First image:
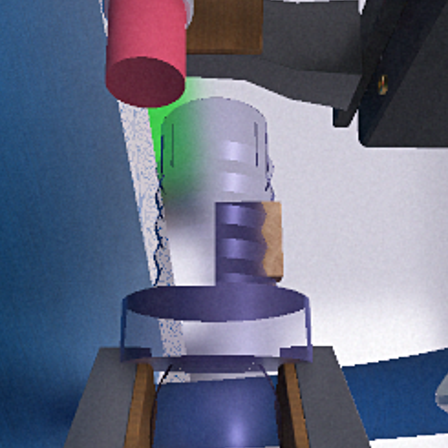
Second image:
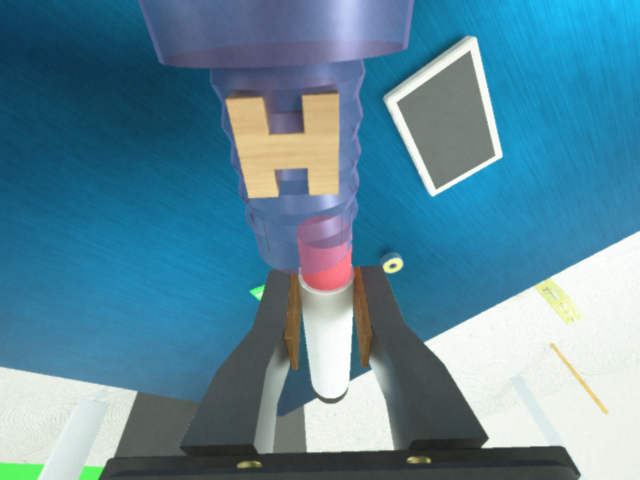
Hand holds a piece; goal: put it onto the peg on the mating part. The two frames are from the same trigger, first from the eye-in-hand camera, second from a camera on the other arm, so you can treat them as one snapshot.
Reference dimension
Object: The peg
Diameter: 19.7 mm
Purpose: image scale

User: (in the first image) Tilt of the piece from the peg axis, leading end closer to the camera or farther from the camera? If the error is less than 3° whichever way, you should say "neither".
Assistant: neither
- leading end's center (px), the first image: (214, 129)
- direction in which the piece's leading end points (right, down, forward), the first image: [0.00, -0.98, 0.22]
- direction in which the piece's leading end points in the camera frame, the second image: [0.04, 0.77, 0.63]
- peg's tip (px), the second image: (324, 230)
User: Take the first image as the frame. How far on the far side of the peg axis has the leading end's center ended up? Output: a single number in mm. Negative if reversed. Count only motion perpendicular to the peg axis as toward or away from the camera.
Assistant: 4.3
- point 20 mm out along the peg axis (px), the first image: (143, 158)
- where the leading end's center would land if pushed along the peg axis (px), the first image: (213, 97)
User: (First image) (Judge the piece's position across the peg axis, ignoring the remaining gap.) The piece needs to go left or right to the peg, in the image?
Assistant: Left
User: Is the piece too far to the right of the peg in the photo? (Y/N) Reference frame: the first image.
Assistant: Y
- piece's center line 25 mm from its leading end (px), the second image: (296, 157)
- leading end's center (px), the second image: (305, 241)
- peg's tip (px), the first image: (145, 84)
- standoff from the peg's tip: 9.1 mm
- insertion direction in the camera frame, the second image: [0.04, 0.77, 0.63]
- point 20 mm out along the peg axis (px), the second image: (322, 179)
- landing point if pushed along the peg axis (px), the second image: (307, 264)
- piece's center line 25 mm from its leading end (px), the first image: (214, 222)
